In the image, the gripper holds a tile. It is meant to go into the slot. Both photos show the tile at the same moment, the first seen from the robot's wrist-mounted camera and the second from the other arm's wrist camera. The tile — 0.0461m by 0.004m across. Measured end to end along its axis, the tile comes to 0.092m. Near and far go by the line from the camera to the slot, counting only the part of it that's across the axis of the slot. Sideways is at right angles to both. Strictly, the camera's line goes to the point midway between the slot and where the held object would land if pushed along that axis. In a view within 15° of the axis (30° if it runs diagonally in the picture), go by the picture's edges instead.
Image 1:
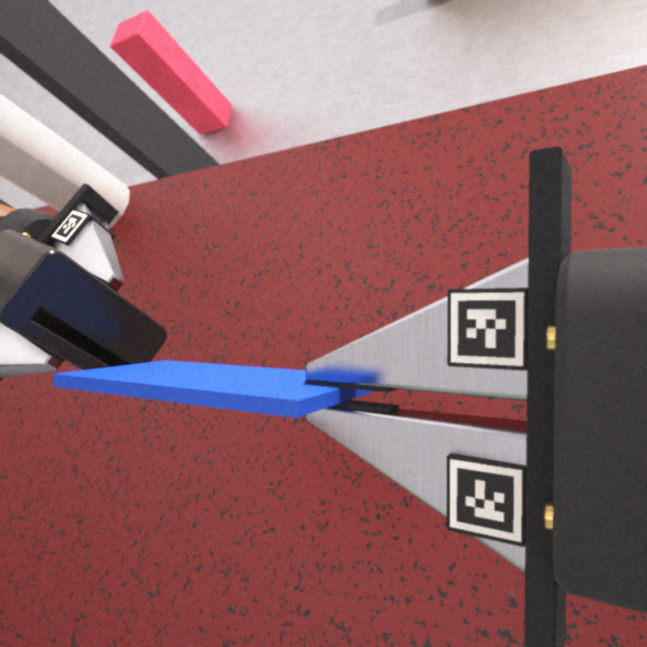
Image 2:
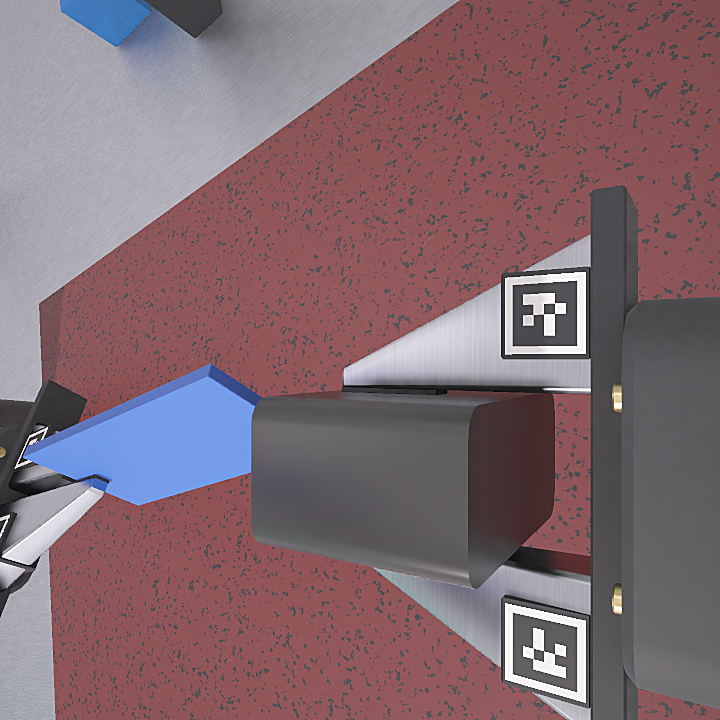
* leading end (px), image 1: x=115, y=372
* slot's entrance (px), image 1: x=89, y=346
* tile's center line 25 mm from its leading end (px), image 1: x=165, y=376
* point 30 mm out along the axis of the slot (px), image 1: x=127, y=371
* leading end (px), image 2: x=272, y=410
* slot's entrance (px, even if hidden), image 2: x=339, y=423
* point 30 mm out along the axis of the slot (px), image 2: x=250, y=417
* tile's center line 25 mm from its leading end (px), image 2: x=211, y=432
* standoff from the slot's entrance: 22.8 mm
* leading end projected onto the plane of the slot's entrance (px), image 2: x=341, y=414
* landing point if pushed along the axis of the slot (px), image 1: x=87, y=352
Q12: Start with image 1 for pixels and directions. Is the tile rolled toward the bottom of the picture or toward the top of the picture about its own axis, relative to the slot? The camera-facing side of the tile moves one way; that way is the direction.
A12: down
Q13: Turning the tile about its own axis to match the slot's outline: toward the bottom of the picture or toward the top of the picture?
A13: up
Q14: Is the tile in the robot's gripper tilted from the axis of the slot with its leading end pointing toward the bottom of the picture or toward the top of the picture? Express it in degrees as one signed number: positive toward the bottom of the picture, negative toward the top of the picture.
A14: 18
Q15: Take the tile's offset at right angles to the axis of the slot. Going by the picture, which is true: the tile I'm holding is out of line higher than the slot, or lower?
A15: lower
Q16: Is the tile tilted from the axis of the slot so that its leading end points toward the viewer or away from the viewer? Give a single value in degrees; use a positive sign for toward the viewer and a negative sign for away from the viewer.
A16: 0
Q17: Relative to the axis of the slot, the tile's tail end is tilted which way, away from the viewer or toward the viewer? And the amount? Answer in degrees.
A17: 0°
